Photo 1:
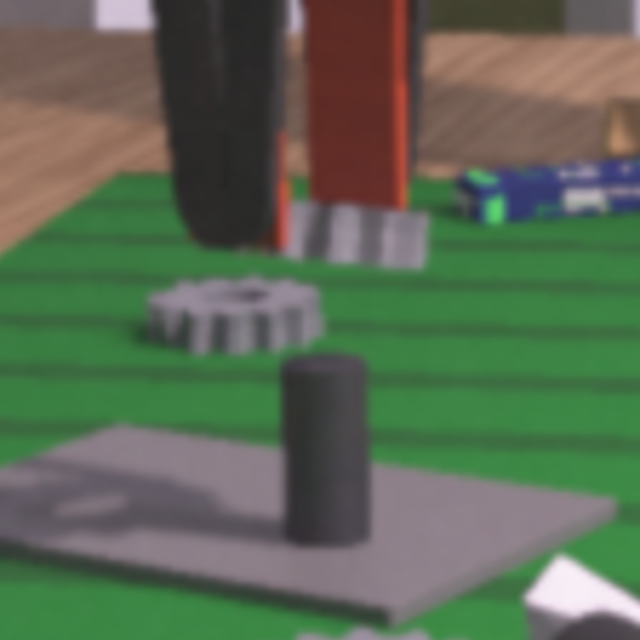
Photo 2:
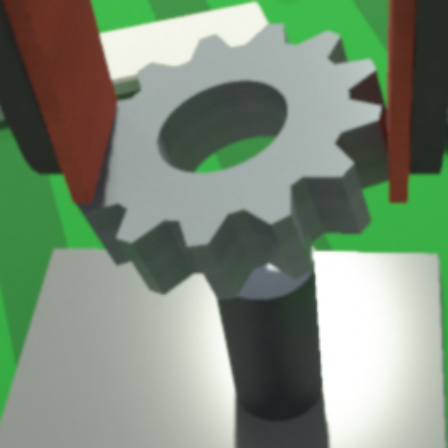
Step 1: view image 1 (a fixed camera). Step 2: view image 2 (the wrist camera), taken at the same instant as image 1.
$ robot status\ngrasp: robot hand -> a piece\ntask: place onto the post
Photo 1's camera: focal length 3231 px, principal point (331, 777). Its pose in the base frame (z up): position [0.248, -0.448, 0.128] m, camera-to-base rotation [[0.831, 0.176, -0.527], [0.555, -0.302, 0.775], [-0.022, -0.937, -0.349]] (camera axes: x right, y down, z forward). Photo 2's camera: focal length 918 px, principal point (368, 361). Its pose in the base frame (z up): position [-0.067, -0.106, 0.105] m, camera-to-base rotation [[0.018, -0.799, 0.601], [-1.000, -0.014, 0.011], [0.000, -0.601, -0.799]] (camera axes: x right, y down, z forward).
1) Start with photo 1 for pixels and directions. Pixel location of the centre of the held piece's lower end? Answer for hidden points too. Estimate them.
(308, 259)
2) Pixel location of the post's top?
(323, 362)
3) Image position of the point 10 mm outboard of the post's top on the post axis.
(322, 289)
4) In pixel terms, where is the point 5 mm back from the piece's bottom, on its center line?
(311, 221)
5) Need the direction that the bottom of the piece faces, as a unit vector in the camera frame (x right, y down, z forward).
[-0.09, 0.98, 0.16]
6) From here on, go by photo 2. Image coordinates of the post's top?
(262, 259)
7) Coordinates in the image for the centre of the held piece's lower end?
(246, 180)
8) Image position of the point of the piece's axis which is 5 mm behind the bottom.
(230, 143)
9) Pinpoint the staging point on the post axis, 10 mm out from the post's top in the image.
(253, 194)
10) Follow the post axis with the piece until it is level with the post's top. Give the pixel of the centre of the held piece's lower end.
(259, 273)
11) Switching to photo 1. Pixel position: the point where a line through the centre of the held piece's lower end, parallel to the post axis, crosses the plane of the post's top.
(310, 360)
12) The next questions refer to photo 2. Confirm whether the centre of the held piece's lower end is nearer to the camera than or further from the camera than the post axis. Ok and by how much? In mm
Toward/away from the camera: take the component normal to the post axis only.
2 mm nearer
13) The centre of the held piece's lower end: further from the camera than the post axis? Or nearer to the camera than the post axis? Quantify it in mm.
2 mm nearer
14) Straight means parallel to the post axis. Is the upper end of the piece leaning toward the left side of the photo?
Yes
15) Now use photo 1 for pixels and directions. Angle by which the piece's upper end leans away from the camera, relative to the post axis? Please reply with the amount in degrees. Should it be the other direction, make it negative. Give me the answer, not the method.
11
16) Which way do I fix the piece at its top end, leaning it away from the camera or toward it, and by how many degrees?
Toward the camera, 11°
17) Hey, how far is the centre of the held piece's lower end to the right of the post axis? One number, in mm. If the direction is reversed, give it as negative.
-2
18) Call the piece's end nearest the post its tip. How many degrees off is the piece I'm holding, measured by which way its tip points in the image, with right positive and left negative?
-6°
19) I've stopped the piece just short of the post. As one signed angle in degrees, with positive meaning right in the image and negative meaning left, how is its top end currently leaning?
6°
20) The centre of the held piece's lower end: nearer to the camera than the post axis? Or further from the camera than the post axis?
Further
